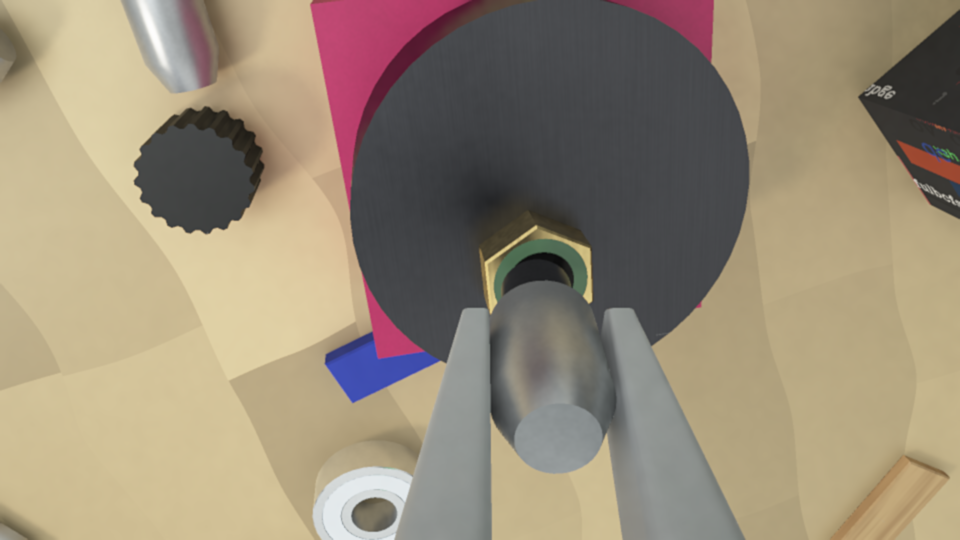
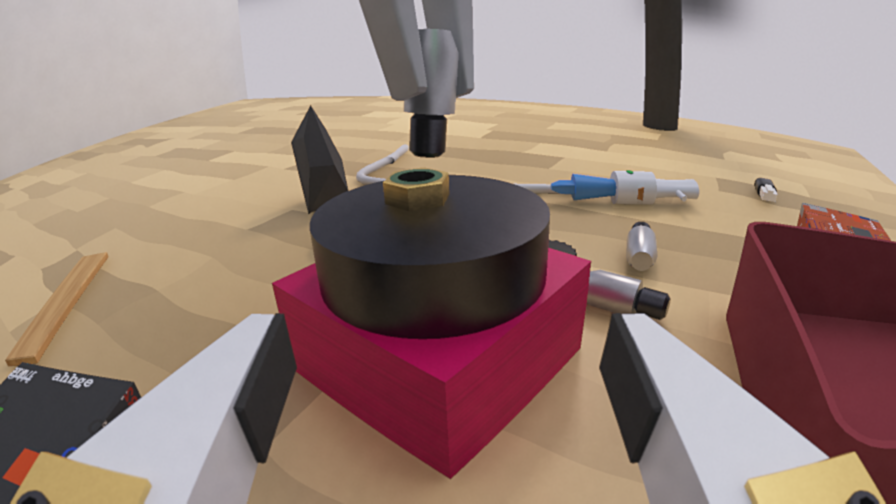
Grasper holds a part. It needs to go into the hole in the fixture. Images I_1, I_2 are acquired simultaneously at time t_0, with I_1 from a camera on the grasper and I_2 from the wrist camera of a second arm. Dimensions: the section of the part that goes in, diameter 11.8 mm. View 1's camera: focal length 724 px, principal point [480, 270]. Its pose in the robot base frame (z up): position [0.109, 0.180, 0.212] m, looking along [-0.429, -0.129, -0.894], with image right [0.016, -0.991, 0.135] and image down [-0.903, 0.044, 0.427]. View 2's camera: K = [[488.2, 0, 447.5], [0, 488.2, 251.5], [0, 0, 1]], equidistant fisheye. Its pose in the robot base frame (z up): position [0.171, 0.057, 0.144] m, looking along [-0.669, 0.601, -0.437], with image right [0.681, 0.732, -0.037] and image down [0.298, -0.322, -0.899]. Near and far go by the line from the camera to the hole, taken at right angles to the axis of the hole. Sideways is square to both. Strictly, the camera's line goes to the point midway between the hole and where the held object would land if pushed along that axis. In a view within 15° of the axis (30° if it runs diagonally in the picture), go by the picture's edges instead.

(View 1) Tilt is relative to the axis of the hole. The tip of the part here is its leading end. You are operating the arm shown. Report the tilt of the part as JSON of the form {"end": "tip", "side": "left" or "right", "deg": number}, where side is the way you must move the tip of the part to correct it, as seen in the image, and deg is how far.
{"end": "tip", "side": "left", "deg": 7}

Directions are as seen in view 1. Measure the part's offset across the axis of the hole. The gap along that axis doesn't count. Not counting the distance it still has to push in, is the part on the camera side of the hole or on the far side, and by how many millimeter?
On the camera side, 3.7 mm.
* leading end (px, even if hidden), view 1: [535, 286]
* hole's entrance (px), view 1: [540, 282]
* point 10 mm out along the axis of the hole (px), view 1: [553, 309]
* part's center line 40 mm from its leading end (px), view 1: [558, 438]
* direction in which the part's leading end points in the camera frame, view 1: [0.00, -0.44, 0.90]
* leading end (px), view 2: [427, 155]
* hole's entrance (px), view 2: [416, 176]
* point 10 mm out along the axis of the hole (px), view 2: [414, 146]
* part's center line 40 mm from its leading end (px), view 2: [433, 31]
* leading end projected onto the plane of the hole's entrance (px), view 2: [428, 176]
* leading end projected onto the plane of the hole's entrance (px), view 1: [527, 269]

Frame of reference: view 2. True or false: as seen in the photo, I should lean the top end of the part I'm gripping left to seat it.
True

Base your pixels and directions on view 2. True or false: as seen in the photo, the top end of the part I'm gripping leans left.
False
